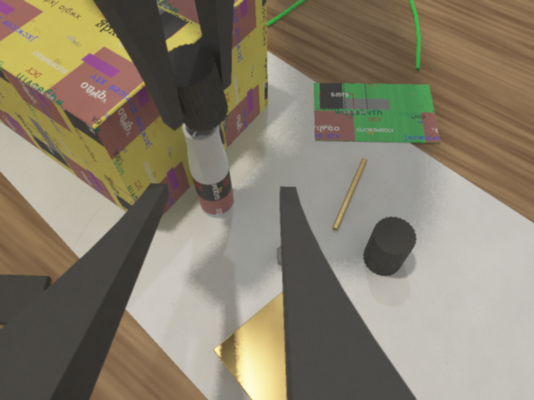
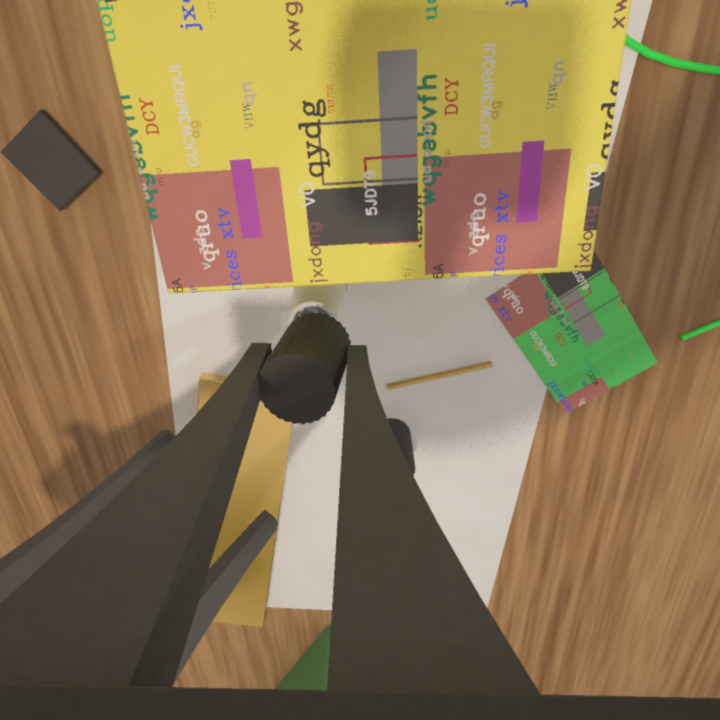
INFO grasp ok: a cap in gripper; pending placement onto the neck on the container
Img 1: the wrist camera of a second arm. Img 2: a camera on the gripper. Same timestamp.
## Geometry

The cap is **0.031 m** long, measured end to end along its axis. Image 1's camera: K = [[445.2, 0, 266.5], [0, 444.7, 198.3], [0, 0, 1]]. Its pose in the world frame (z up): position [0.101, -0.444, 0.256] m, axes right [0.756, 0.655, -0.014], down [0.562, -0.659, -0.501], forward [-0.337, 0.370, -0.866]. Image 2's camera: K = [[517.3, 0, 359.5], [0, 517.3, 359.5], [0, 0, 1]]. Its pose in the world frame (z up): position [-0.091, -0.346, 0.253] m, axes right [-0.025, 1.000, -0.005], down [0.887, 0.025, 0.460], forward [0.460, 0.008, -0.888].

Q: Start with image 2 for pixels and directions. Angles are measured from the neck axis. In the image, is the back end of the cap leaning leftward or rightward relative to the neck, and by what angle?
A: Leftward, 7°
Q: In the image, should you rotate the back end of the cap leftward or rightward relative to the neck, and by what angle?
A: Rightward, 7°
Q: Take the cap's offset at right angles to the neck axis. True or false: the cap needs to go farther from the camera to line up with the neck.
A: False
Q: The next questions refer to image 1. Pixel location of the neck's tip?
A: (200, 125)
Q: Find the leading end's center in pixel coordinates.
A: (204, 110)
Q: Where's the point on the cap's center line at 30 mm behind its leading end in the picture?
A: (187, 66)
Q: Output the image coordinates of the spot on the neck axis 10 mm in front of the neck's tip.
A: (197, 112)
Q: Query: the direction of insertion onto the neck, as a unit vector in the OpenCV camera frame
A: [0.01, 0.50, 0.87]
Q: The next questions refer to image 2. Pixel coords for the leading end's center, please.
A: (317, 344)
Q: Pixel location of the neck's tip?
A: (312, 325)
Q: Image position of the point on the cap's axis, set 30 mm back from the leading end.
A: (296, 388)
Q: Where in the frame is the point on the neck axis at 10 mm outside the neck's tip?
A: (310, 337)
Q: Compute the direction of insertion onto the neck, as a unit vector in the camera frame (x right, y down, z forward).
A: [0.00, -0.46, 0.89]
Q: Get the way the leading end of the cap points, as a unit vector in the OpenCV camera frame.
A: [0.13, -0.45, 0.89]
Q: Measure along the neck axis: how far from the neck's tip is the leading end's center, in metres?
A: 0.010 m
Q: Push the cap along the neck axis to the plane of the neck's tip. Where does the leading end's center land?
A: (320, 331)
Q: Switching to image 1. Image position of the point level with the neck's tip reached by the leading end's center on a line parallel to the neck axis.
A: (207, 125)
